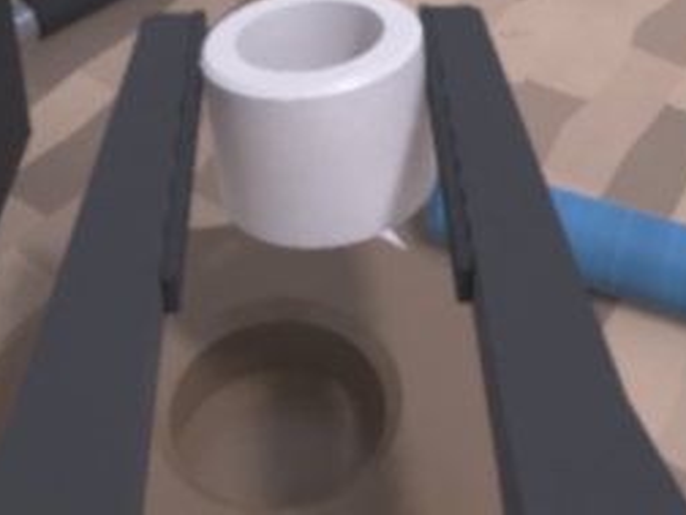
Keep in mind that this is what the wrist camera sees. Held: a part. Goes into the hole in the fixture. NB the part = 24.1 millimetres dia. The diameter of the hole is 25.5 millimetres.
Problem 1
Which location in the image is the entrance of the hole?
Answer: (277, 395)
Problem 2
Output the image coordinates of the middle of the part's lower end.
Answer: (329, 179)
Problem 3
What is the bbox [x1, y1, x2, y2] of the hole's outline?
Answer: [167, 309, 386, 496]
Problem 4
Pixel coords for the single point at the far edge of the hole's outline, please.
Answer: (277, 309)
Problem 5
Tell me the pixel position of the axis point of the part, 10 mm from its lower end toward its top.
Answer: (318, 101)
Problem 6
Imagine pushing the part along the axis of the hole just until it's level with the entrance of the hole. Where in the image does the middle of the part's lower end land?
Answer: (331, 343)
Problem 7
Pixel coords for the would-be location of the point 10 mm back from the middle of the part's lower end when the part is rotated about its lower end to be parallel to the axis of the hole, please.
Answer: (328, 108)
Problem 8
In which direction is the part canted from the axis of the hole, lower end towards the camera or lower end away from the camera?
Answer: Towards
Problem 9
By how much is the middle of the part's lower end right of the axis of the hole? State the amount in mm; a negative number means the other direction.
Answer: +6.6
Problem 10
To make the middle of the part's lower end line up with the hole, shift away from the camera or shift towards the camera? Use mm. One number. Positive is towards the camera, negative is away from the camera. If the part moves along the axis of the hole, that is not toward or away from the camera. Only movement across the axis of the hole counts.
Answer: +7.1
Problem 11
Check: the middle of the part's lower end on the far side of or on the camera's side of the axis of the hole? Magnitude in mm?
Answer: 7.1 mm to the far side
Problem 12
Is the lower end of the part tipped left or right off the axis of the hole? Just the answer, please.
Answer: Right
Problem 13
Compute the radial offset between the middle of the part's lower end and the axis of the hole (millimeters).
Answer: 9.7
